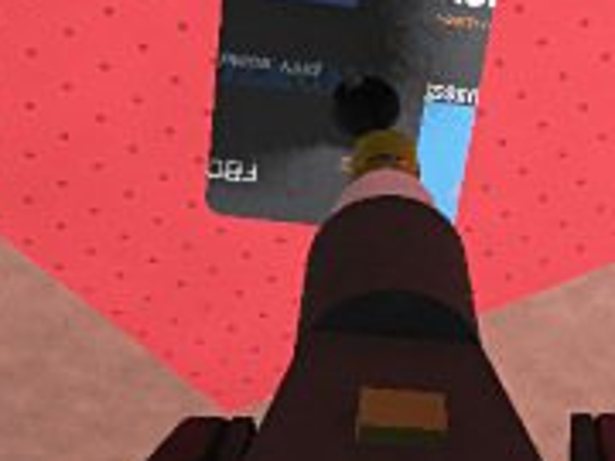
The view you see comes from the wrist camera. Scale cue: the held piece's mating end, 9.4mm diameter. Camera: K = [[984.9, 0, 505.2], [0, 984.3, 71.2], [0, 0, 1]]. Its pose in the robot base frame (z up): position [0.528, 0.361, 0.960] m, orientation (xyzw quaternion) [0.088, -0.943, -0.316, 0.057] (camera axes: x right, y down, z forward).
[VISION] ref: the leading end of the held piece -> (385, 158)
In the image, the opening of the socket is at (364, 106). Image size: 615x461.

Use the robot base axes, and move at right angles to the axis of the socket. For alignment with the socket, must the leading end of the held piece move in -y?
Yes
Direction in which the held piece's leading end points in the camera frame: [-0.12, -0.31, 0.94]
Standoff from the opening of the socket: 10.8 mm
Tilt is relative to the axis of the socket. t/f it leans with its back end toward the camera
true
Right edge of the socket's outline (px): (397, 108)
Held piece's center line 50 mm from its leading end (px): (388, 369)
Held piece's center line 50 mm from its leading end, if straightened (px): (380, 406)
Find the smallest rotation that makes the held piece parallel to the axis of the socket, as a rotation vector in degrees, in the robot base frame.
[-5, 0, 0]
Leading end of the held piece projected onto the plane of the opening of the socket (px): (386, 125)
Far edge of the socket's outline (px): (363, 136)
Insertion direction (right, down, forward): [-0.10, -0.38, 0.92]
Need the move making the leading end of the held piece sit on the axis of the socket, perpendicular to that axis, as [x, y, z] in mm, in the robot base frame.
[3.6, -2.5, -0.7]
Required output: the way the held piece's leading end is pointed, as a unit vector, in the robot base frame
[0.00, 0.34, -0.94]
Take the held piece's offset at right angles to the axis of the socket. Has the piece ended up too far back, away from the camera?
Yes
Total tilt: 4.8°
